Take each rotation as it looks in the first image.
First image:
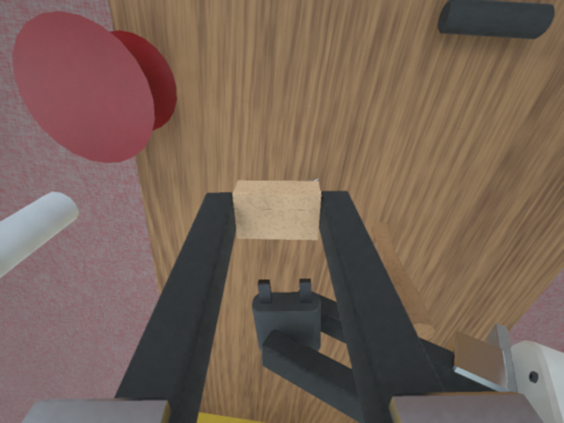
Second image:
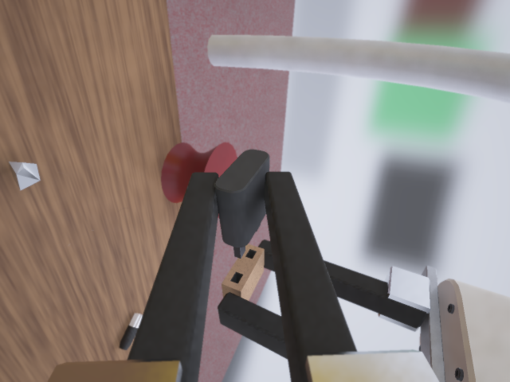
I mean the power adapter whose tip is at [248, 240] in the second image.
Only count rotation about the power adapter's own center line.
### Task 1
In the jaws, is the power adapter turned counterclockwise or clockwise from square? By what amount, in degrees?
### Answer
26° counterclockwise
